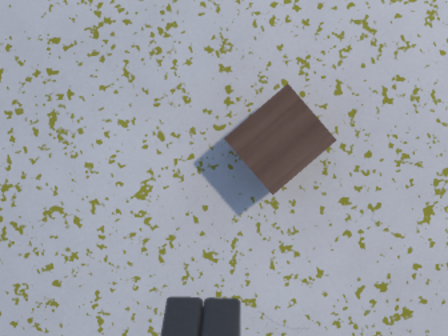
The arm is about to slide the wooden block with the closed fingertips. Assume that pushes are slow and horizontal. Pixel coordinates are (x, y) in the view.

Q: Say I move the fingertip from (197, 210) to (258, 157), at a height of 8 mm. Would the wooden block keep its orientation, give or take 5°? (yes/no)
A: yes
